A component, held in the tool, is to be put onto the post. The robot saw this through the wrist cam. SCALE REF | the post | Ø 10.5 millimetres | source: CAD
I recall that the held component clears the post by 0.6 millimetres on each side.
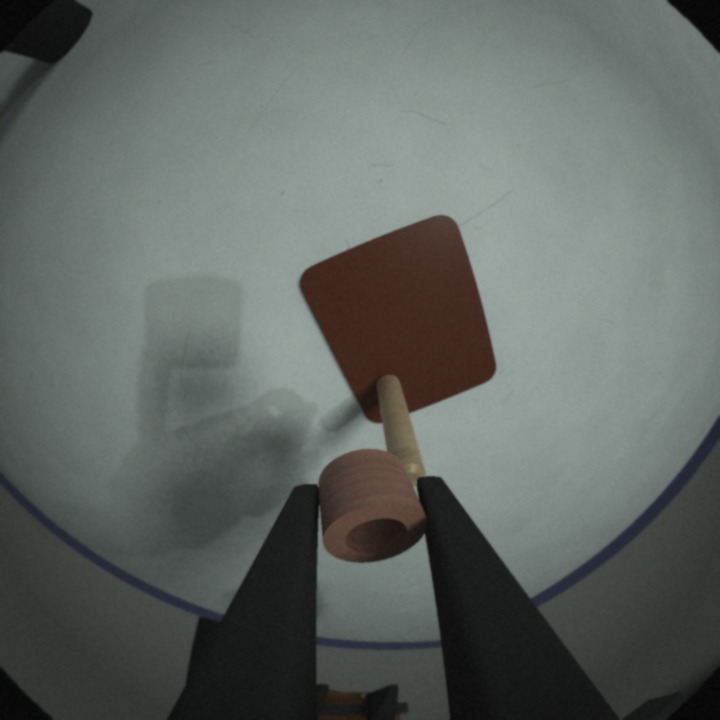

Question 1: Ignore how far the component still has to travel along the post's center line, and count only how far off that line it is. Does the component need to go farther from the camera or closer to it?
Farther from the camera, by 15.7 mm.
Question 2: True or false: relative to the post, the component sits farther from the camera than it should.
False
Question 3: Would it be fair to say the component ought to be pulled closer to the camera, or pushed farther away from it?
pushed
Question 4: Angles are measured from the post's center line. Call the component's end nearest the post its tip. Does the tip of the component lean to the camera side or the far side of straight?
It leans to the far side, by 3°.
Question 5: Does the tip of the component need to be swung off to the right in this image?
Yes.
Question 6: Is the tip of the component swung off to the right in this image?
No.
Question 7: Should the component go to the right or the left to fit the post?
It should go to the right.
